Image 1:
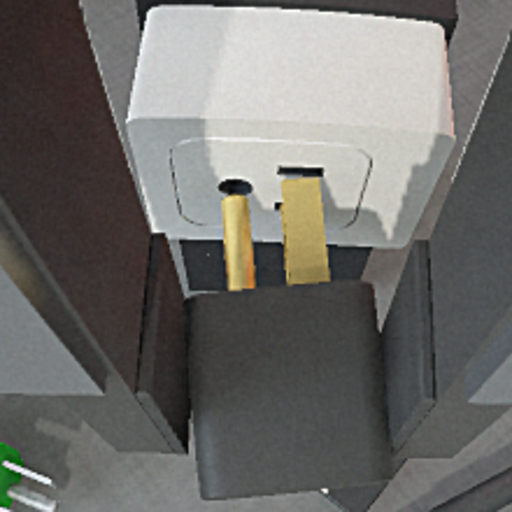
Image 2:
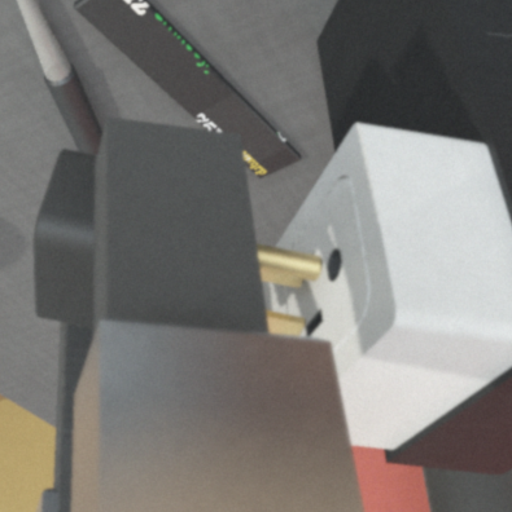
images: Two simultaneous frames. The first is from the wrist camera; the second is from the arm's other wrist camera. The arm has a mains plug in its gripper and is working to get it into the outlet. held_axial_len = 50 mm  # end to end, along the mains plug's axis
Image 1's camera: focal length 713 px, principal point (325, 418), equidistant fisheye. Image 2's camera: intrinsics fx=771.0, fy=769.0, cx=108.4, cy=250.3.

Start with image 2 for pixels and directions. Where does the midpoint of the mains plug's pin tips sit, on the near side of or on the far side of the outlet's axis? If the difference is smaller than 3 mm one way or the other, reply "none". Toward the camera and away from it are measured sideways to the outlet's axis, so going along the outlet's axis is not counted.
none
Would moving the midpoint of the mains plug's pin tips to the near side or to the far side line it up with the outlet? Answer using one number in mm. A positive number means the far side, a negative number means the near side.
+0.9
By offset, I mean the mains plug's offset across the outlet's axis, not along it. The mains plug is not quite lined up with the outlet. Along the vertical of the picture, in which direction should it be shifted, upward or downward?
Upward
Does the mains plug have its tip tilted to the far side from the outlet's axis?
no
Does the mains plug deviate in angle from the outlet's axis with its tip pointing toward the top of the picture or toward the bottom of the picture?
down
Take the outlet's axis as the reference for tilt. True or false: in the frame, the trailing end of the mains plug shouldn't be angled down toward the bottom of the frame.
False
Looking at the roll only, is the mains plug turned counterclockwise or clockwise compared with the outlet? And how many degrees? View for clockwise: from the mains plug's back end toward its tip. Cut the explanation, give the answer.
counterclockwise, 2°
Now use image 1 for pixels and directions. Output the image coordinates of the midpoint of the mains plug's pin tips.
(268, 195)
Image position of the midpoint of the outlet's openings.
(269, 188)
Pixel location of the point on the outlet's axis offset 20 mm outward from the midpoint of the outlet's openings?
(264, 293)
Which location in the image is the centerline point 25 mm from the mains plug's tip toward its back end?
(281, 336)
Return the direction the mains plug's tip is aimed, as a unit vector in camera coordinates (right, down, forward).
[-0.10, -0.99, 0.04]
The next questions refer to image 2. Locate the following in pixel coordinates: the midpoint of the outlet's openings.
(321, 281)
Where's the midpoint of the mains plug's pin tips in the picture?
(310, 287)
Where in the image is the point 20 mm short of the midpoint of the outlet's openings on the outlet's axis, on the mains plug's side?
(218, 267)
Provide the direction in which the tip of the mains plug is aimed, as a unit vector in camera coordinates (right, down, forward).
[0.98, 0.20, -0.07]
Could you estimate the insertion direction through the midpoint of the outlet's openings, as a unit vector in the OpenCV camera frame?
[0.98, 0.14, 0.13]
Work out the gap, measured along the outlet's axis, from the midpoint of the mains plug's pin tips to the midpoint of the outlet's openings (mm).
2.2 mm
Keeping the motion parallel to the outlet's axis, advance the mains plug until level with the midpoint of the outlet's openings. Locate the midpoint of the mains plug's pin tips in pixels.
(322, 289)
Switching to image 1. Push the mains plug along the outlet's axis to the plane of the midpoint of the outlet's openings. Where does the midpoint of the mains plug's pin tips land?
(269, 184)
